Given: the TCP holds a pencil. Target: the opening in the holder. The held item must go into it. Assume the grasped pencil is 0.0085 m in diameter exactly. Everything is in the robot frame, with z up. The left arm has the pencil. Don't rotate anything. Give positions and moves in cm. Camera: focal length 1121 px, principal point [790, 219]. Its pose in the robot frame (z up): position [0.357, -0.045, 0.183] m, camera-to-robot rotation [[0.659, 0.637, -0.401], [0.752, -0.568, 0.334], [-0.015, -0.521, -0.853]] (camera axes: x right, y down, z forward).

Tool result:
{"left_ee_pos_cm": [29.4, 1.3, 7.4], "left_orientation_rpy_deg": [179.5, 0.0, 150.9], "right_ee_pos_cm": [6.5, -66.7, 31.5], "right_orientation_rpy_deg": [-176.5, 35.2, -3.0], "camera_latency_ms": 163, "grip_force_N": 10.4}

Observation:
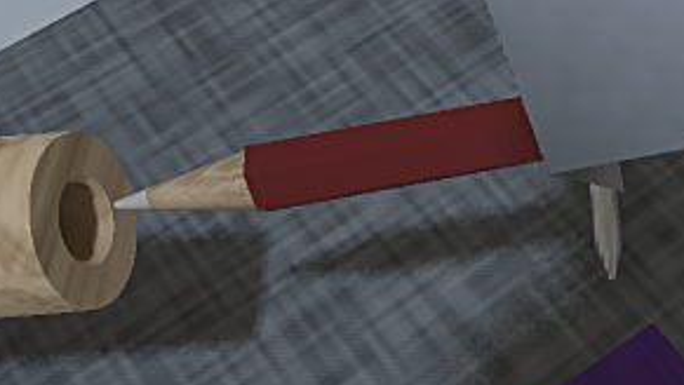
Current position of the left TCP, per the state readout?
[29.4, 1.3, 7.4]

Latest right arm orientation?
[-176.5, 35.2, -3.0]

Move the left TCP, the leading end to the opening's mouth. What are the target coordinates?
[29.4, 1.0, 7.4]
